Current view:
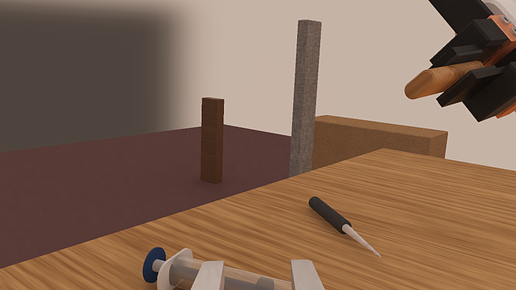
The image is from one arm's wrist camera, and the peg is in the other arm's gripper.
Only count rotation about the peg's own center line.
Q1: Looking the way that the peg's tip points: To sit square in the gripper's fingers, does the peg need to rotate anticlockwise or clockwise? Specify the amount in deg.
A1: 2.6 deg clockwise
